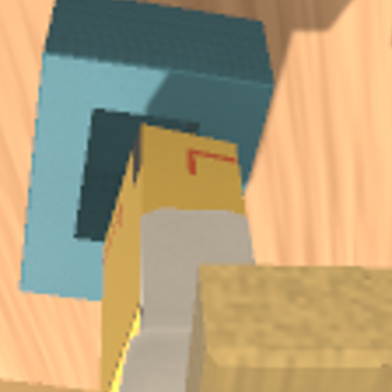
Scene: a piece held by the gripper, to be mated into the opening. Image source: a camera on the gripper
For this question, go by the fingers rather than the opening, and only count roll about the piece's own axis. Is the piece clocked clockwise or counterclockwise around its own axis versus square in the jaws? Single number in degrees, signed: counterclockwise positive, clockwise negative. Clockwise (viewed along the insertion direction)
-12
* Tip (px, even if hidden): (166,192)
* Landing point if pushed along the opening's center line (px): (166,187)

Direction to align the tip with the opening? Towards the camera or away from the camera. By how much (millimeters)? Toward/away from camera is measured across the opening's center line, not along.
0.6 mm towards

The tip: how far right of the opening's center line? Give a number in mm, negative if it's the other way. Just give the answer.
5.1

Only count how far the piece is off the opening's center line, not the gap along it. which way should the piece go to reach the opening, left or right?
left
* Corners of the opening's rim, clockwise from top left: (92,107), (200,123), (170,251), (73,238)

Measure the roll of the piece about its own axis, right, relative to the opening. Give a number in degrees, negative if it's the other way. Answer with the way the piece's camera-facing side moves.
5

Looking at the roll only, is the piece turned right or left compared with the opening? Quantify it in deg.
5° right

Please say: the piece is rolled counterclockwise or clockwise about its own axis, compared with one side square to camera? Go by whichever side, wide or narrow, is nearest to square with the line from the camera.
Clockwise
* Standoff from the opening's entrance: 1.4 mm
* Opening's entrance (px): (133,183)
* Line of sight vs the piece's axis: 38°
